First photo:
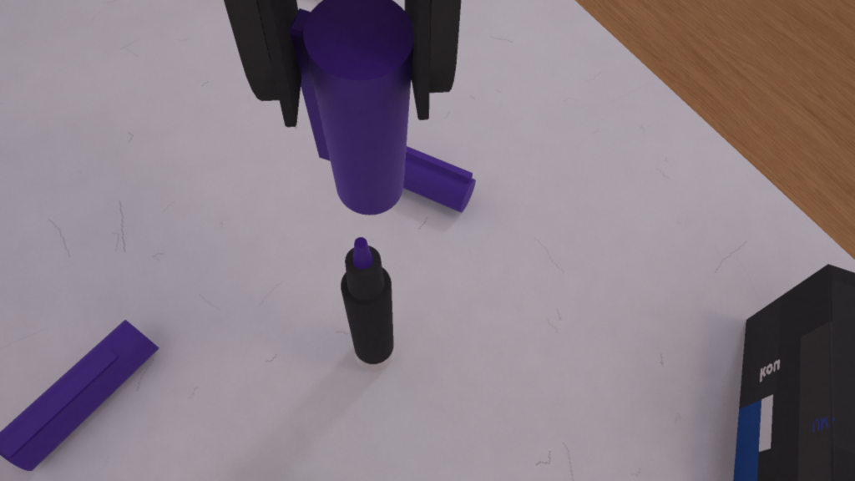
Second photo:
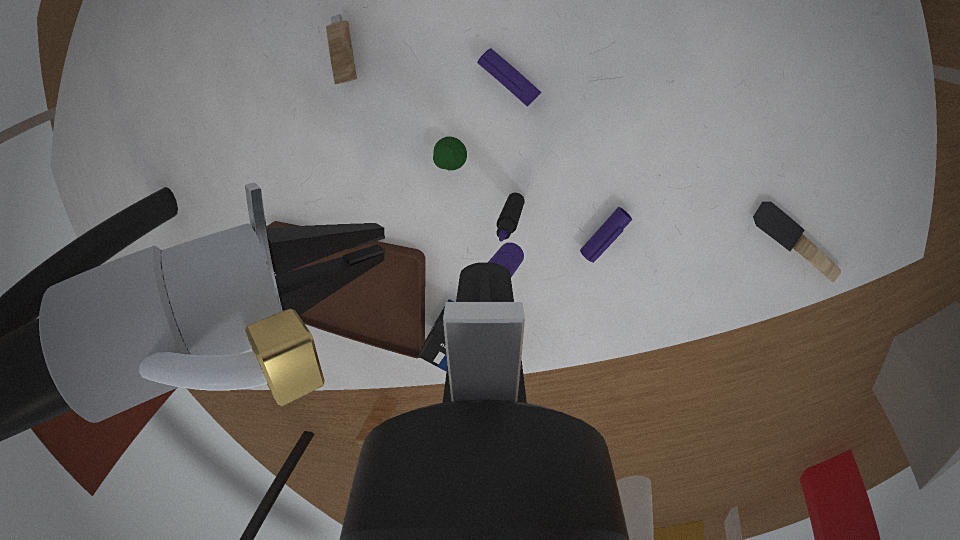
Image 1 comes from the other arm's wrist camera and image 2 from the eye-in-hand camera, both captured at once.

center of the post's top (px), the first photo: [360, 242]
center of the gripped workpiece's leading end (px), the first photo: [370, 184]
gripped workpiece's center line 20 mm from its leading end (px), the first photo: [366, 136]
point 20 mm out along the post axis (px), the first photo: [353, 188]
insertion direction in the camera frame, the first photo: [-0.04, 0.52, 0.85]
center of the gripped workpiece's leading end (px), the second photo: [512, 253]
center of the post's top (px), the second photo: [501, 239]
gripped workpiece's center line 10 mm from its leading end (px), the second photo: [505, 262]
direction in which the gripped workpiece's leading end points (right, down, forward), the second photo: [0.41, -0.47, 0.78]
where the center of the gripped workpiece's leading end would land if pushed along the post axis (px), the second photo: [514, 245]
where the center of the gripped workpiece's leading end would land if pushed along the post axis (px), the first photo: [372, 212]

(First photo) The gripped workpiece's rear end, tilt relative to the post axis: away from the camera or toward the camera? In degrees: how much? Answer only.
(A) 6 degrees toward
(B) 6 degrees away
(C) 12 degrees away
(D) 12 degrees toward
D

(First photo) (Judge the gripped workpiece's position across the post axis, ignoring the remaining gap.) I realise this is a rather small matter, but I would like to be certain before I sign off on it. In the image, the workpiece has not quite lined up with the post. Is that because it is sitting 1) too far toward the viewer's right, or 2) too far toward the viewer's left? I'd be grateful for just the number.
1

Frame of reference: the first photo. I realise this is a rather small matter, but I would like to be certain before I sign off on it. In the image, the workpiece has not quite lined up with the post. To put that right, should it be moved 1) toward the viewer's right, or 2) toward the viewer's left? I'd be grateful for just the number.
2

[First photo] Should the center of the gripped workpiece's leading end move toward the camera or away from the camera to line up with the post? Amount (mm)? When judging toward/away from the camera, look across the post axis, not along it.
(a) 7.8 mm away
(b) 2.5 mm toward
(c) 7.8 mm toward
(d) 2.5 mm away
c
